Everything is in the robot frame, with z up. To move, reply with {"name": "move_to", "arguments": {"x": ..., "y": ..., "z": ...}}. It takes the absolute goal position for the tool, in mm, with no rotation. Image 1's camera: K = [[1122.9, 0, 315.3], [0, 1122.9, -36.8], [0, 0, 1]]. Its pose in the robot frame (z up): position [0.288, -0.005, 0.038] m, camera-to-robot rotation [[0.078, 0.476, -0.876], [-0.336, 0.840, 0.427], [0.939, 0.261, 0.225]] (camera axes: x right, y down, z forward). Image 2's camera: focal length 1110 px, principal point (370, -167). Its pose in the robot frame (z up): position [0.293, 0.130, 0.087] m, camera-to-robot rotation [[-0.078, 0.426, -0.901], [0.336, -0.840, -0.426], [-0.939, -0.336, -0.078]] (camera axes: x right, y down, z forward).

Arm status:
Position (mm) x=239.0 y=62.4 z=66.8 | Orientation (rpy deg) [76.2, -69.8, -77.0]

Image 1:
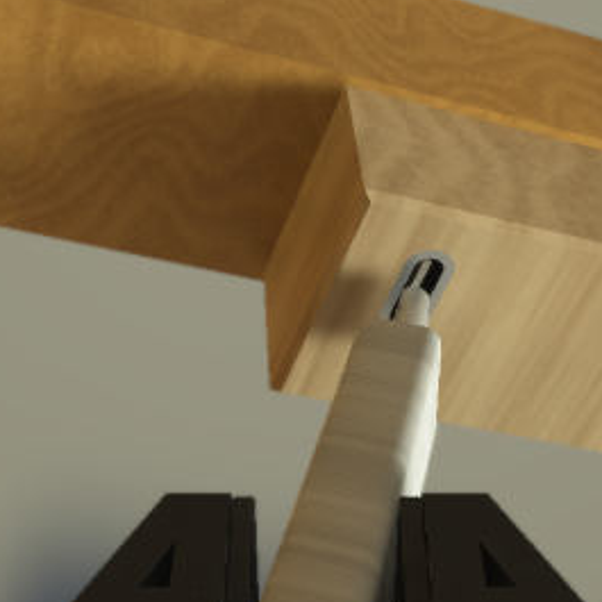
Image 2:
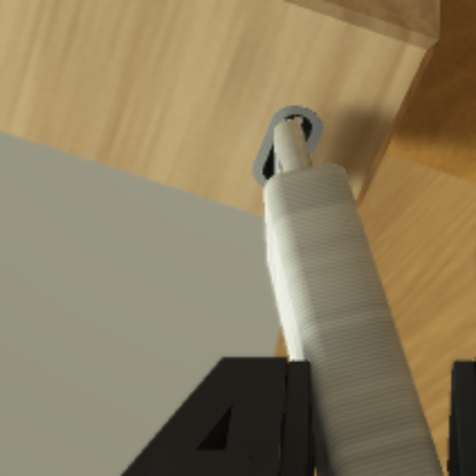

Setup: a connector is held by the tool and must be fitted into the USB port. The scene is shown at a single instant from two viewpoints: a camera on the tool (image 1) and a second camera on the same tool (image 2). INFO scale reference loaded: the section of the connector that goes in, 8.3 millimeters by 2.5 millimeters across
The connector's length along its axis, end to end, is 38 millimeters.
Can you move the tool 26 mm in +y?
{"name": "move_to", "arguments": {"x": 239.0, "y": 88.4, "z": 66.8}}
